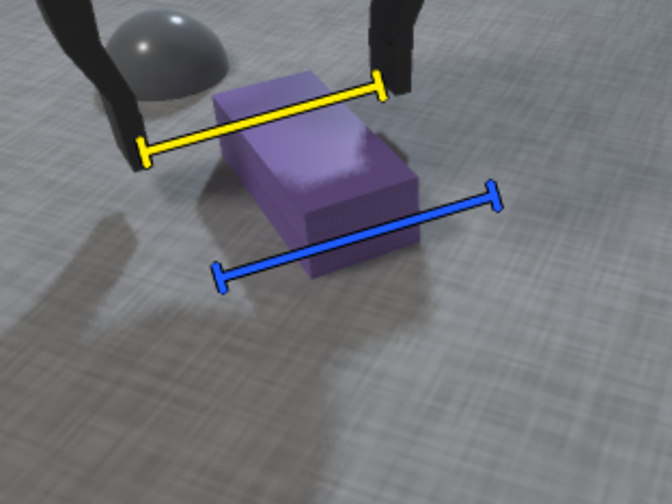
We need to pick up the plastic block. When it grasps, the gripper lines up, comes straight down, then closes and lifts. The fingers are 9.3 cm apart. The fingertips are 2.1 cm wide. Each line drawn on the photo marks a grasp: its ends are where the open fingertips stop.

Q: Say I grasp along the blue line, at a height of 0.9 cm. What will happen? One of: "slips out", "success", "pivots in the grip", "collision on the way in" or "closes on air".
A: success
